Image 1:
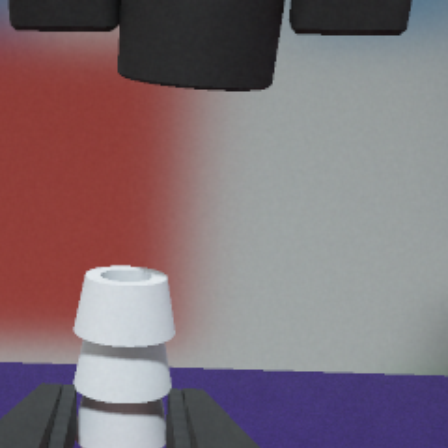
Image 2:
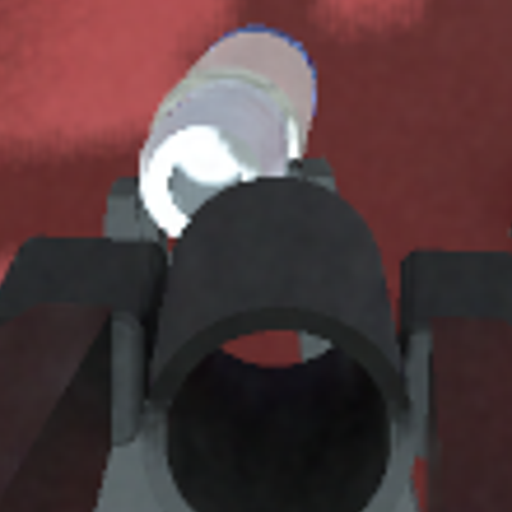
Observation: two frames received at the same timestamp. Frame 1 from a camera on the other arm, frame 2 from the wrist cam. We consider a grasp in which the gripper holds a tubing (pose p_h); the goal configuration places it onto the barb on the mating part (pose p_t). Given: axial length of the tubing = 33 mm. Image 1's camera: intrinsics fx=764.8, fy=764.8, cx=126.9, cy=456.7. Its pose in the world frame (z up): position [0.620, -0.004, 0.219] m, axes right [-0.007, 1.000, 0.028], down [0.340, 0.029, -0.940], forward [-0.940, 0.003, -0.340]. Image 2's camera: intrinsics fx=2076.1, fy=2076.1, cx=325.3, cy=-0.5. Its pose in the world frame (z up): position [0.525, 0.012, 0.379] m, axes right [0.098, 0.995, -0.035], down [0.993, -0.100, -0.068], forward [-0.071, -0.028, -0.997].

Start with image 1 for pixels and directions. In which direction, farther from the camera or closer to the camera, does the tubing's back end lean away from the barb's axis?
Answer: closer
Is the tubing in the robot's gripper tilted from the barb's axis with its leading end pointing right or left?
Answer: left
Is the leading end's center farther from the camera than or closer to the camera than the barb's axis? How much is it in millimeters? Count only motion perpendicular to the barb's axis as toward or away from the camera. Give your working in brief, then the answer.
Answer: Leading end at (194, 80), barb at (126, 275)
Gap along the axis ≈ 21.1 mm
Pushed straight on, it lands at (180, 287)
Its miss has a component of 9.2 px closer to the camera
Scale that way ≈ 2.1 px/mm
Offset = 9.2 / 2.1 = 4.4 mm
So: 4.4 mm closer
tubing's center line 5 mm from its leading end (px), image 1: (200, 23)
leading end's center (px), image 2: (275, 280)
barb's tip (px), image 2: (205, 185)
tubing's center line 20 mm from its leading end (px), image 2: (277, 368)
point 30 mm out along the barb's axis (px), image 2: (173, 246)
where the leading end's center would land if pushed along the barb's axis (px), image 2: (285, 233)
